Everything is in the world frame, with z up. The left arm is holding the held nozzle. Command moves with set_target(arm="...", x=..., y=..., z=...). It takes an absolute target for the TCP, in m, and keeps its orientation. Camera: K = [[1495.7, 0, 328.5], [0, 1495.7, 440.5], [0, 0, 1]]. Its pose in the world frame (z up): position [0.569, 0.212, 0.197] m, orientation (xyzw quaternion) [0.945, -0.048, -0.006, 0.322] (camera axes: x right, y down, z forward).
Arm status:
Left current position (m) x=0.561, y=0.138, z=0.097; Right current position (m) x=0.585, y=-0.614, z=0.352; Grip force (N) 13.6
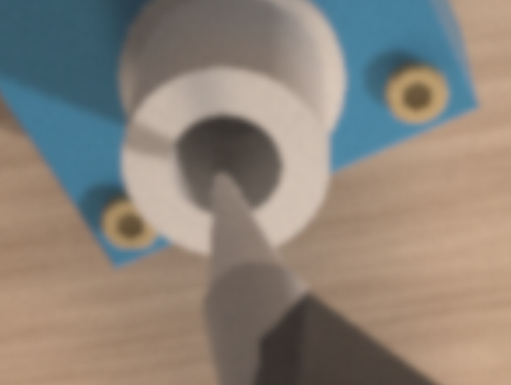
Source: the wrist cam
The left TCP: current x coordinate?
0.561 m

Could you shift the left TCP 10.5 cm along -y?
set_target(arm="left", x=0.561, y=0.033, z=0.097)

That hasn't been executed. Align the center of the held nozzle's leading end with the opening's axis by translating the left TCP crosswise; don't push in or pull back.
set_target(arm="left", x=0.561, y=0.138, z=0.097)
